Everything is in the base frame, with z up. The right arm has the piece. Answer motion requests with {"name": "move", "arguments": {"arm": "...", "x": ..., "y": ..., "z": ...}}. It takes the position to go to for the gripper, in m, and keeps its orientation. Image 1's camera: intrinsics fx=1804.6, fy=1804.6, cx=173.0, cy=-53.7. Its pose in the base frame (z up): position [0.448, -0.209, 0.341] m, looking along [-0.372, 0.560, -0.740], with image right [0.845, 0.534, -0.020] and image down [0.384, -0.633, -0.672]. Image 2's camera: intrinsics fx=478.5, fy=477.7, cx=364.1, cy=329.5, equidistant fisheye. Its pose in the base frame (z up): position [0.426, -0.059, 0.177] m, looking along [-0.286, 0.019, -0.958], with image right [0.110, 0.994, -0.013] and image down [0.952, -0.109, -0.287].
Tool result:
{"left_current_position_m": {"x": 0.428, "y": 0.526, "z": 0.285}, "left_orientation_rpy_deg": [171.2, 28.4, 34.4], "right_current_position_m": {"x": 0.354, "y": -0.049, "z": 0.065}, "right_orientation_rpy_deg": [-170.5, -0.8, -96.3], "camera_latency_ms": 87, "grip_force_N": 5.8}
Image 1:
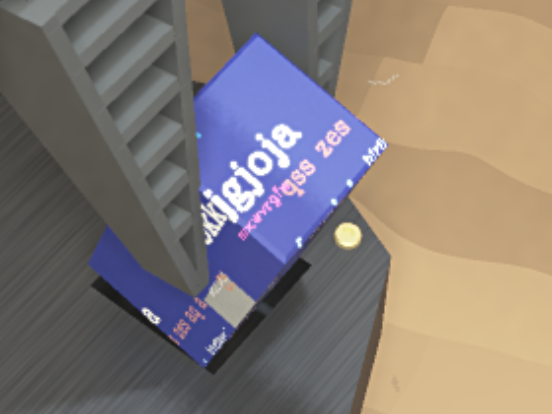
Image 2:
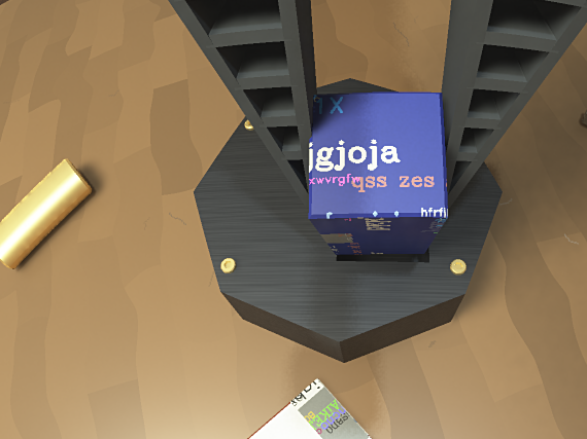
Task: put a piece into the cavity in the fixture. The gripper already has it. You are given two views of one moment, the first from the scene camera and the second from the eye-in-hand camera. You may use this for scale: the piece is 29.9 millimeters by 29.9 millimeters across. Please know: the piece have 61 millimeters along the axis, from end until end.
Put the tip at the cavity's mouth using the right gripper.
{"name": "move", "arguments": {"arm": "right", "x": 0.355, "y": -0.048, "z": 0.060}}
